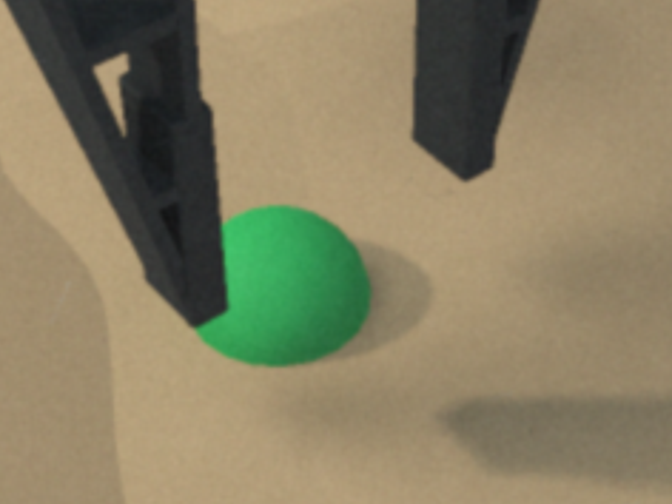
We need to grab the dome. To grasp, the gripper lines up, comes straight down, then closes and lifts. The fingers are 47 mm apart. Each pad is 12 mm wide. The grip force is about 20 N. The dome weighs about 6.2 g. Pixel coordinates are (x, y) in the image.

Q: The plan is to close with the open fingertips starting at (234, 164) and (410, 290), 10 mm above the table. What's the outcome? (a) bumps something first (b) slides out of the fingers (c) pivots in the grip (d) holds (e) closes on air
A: b
